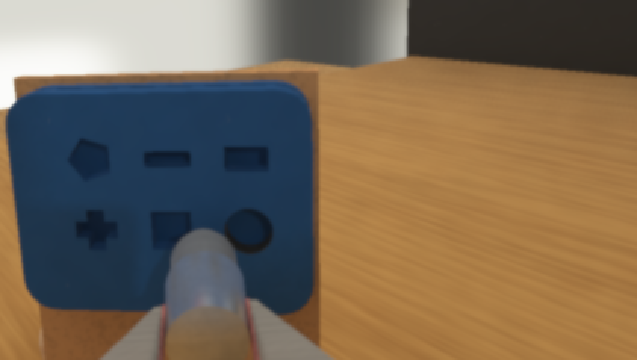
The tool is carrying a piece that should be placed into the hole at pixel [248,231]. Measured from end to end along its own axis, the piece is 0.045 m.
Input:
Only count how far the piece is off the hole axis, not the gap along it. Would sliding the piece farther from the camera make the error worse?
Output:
Yes

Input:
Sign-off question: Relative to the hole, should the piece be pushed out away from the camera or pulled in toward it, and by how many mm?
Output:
In toward the camera, 6.1 mm

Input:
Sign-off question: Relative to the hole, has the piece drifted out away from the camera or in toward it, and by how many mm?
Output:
Out away from the camera, 6.1 mm

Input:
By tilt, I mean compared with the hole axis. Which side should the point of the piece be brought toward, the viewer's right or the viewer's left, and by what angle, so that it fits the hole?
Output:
The viewer's right, 9°

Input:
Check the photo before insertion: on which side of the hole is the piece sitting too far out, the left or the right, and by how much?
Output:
The left, 12.5 mm

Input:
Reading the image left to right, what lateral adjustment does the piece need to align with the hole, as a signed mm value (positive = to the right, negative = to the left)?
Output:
+12.5 mm

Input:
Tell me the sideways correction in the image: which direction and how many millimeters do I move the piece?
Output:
Right, 12.5 mm

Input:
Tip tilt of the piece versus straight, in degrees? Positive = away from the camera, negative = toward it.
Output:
+2°

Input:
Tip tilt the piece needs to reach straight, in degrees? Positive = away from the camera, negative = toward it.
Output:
-2°

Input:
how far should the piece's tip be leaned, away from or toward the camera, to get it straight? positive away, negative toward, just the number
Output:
-2°
